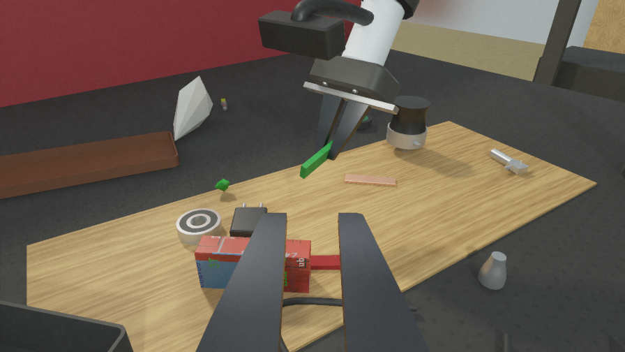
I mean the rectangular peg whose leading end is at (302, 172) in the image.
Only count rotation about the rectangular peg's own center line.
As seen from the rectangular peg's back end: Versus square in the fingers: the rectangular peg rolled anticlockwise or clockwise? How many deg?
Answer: Anticlockwise, 18 degrees

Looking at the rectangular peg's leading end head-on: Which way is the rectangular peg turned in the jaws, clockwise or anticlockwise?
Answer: Clockwise

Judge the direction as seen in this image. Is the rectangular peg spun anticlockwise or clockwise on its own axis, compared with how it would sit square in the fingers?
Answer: Clockwise
